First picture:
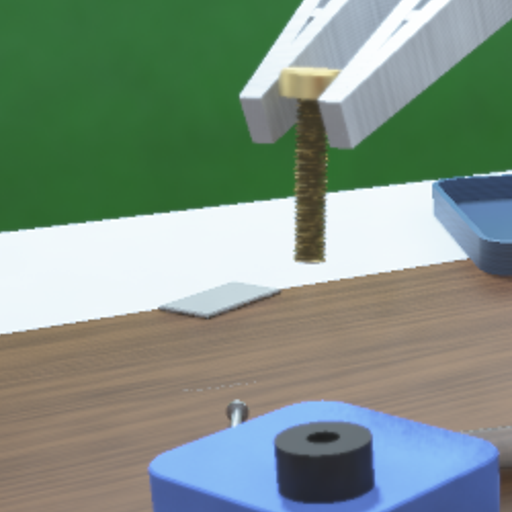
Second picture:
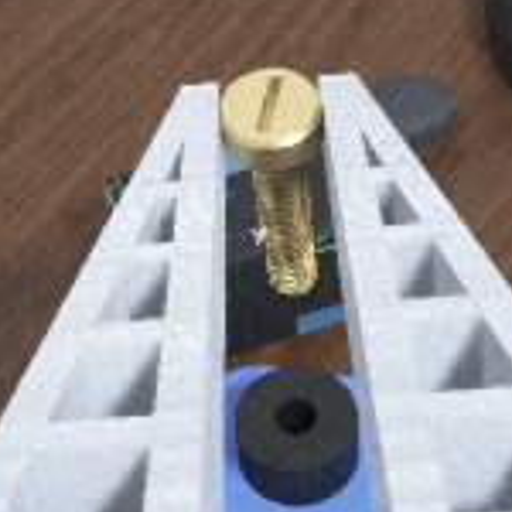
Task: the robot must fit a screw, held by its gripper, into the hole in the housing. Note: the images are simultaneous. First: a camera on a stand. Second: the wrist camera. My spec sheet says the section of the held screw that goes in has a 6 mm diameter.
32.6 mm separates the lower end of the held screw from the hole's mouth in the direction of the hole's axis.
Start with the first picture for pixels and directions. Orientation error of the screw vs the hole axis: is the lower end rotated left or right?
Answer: left
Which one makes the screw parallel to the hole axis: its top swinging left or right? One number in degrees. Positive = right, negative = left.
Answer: -4.9
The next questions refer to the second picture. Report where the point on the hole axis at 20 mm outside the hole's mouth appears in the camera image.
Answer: (289, 331)
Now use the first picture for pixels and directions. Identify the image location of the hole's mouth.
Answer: (323, 437)
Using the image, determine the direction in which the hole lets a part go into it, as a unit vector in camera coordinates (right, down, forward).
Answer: [0.01, 0.93, 0.36]
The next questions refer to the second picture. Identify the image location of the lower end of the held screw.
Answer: (293, 276)
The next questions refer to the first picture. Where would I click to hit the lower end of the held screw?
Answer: (309, 261)
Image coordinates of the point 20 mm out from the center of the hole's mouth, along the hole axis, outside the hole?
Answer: (316, 332)
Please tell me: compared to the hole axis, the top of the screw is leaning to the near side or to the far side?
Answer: far side
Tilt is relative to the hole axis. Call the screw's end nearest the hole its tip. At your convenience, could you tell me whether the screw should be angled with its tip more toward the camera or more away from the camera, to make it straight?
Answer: Away
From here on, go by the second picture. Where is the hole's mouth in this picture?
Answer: (295, 416)
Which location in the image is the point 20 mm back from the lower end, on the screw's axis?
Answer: (279, 178)
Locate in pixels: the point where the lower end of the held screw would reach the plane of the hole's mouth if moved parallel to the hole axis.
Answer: (303, 422)
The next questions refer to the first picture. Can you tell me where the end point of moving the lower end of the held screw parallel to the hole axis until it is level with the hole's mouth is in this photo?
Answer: (321, 434)
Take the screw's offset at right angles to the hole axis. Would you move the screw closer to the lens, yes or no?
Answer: Yes
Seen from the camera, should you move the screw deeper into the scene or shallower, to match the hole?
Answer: Shallower
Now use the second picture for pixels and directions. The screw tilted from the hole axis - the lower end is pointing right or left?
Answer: right
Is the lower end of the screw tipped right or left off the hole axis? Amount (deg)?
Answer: 2.2° right
